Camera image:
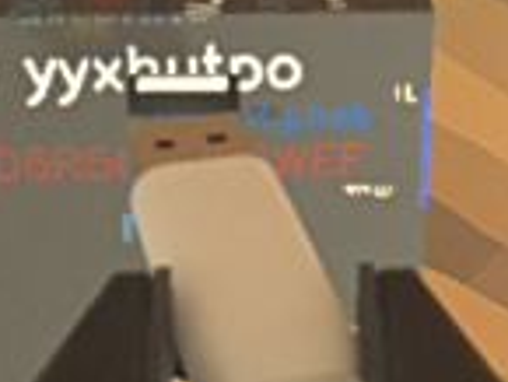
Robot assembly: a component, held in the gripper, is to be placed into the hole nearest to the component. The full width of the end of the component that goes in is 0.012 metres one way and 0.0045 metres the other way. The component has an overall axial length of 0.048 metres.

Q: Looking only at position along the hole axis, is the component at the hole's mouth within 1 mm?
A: No
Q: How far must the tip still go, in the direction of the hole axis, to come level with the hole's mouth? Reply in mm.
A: 12.4 mm
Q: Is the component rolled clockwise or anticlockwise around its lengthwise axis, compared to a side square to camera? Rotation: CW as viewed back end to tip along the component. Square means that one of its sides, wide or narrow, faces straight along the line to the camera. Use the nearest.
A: Clockwise
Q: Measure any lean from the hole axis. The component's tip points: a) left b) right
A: a
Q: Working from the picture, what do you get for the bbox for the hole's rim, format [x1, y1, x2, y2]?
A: [124, 72, 240, 116]
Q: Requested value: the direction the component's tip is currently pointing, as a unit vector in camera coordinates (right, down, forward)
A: [-0.22, -0.51, 0.83]
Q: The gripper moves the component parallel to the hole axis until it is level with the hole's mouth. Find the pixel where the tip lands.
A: [185, 85]
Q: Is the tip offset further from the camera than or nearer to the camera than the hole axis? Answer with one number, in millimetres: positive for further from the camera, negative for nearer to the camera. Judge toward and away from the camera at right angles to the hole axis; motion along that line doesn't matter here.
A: -1.1
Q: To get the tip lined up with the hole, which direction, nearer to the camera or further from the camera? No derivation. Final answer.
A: Further
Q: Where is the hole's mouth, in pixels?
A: [182, 94]
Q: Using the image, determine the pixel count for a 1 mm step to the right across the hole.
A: 9.2
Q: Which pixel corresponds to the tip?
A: [181, 136]
